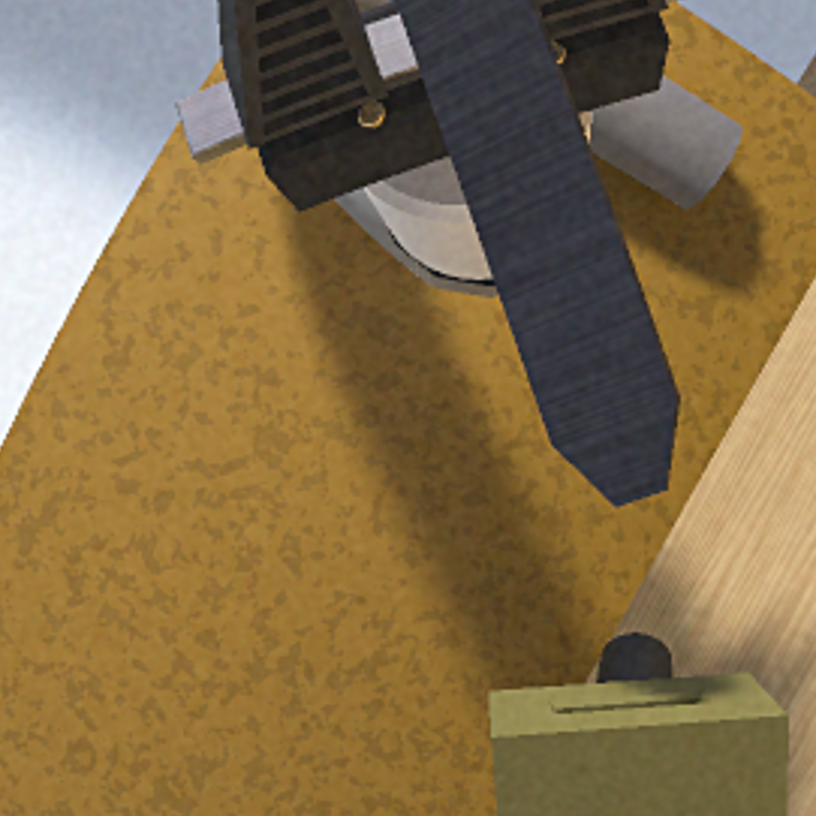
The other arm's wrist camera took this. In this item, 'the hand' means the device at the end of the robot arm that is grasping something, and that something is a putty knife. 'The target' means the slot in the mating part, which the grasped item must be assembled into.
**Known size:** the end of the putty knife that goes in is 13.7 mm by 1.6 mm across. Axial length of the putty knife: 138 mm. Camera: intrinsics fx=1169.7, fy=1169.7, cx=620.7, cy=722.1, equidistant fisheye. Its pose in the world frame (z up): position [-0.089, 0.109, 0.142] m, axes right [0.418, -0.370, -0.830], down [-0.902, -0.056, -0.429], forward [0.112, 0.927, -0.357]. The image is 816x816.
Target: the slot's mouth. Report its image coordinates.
(630,702)

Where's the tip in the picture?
(641,499)

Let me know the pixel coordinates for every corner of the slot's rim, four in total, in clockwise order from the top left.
(555,703), (699,693), (705,701), (558,712)

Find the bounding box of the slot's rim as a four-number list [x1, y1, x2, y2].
[555, 693, 705, 712]

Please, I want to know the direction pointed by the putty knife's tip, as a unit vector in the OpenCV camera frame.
[0.32, 0.93, 0.18]

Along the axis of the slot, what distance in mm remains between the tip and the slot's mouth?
22.2 mm

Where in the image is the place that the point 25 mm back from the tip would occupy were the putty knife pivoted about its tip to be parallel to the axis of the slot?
(631,241)

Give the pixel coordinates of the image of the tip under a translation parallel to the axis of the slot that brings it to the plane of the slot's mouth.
(649,719)

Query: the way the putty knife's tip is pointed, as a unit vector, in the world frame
[-0.68, 0.00, -0.73]

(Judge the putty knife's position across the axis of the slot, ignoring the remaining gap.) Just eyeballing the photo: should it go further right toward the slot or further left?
It should go further left.

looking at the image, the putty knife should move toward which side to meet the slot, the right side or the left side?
the left side

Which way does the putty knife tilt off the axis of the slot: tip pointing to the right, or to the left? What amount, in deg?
17° right

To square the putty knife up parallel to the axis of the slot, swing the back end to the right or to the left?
Right

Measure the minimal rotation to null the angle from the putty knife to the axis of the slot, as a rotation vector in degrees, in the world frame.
[9, 13, -8]

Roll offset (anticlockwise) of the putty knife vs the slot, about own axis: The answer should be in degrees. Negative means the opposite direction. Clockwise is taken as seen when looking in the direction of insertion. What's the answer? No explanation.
-29

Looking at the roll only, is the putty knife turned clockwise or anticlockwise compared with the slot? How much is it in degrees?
29° clockwise

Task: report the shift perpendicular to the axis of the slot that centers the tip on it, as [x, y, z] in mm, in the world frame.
[1.6, 6.7, 0.1]

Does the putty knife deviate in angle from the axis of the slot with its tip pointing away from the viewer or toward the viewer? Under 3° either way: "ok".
Toward

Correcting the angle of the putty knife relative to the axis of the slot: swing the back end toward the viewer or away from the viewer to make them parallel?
Toward

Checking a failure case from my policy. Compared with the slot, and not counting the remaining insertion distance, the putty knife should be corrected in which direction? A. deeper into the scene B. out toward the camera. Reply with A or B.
A
